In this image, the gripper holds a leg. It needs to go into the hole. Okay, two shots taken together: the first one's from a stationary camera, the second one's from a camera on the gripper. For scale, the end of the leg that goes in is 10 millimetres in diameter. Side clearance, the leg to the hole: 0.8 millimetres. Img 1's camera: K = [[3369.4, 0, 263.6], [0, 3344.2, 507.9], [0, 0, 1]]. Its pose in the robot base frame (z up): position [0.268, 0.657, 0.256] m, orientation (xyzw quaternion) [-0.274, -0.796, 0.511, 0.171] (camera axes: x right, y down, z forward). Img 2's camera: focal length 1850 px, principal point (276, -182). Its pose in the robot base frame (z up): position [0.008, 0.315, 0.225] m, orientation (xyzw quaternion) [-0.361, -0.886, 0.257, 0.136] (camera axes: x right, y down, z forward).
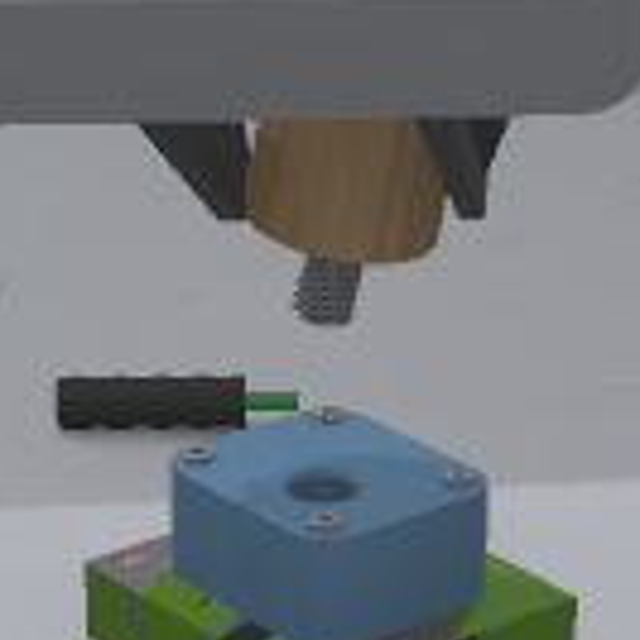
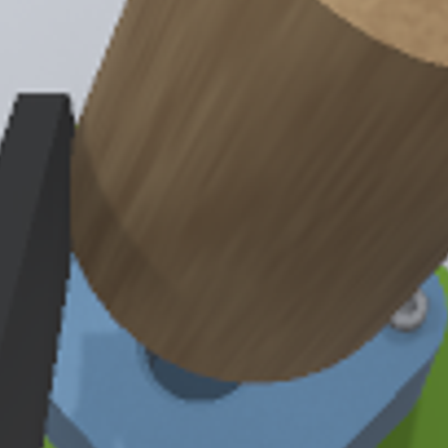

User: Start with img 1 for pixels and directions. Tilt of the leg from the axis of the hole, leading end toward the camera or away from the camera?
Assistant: away
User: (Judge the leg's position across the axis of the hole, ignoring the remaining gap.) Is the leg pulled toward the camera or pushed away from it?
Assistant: pulled
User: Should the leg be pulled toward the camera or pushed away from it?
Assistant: pushed
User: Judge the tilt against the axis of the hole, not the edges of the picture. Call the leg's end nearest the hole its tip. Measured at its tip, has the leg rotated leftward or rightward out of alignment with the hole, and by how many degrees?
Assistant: Leftward, 10.0°
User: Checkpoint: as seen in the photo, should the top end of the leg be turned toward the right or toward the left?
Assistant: left
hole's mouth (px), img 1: (323, 485)
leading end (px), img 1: (322, 315)
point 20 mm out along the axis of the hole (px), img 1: (323, 370)
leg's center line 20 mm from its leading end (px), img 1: (344, 198)
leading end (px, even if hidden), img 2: (207, 257)
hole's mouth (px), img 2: (200, 343)
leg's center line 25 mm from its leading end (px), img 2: (271, 155)
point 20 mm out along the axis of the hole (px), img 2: (205, 276)
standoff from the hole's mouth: 3.03 cm
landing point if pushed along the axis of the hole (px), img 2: (200, 363)
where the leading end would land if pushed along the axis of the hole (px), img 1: (322, 491)
